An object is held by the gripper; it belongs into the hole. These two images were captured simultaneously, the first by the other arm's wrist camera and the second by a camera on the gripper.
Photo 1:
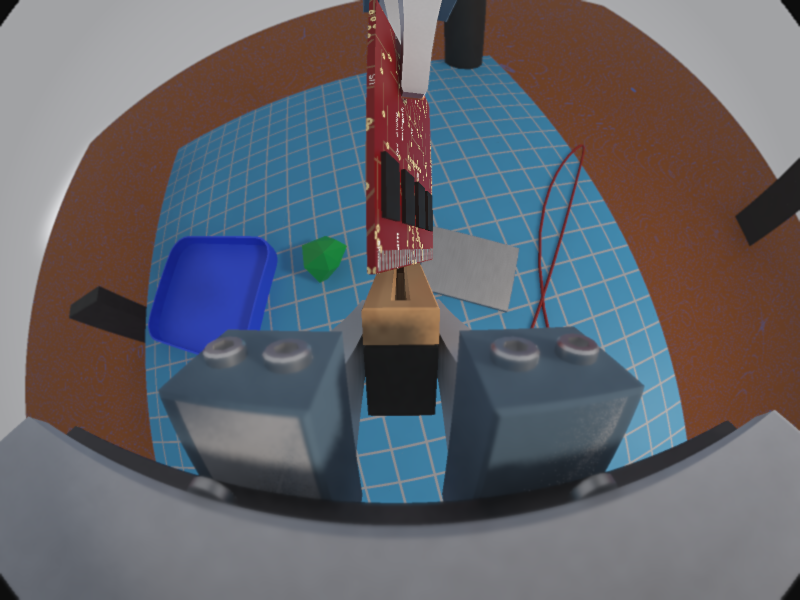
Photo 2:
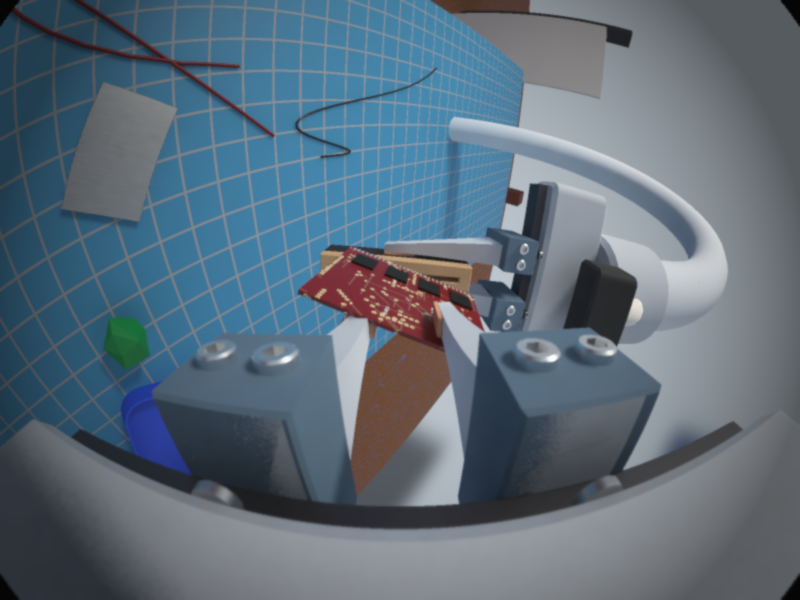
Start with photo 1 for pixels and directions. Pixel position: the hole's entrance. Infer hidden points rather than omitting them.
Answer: (400, 271)
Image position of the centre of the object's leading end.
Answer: (411, 264)
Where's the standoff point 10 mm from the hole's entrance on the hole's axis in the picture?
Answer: (400, 237)
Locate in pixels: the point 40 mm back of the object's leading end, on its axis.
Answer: (409, 121)
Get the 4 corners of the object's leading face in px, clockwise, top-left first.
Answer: (369, 273), (428, 259), (432, 259), (377, 273)
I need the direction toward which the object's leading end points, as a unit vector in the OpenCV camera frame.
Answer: [0.01, 0.98, 0.17]
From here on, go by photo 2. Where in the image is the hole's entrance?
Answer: (395, 274)
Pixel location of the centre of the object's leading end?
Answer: (412, 271)
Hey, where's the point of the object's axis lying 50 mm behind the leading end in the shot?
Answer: (402, 316)
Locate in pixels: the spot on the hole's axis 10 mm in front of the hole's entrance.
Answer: (395, 281)
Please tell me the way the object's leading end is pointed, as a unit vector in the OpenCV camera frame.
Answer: [0.10, -0.36, 0.93]
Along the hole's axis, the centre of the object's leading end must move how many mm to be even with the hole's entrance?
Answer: 3.3 mm
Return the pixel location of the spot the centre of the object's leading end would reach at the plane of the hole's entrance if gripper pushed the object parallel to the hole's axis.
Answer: (411, 269)
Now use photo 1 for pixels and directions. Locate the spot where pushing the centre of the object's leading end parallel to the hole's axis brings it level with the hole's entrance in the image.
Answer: (411, 276)
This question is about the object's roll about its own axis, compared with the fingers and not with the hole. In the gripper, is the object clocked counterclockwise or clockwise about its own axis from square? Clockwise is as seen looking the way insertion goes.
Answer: clockwise
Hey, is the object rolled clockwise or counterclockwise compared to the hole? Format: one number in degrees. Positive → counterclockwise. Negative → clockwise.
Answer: -15.4
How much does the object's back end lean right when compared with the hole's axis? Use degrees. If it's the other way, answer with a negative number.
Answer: -0.4
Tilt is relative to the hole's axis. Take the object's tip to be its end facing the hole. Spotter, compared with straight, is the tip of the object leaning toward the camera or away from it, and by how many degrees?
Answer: Toward the camera, 5.7°
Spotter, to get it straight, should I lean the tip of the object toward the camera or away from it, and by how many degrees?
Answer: Away from the camera, 5.7°
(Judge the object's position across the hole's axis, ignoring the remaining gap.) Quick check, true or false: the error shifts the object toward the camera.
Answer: True
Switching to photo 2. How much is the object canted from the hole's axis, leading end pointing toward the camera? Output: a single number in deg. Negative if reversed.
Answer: -0.5
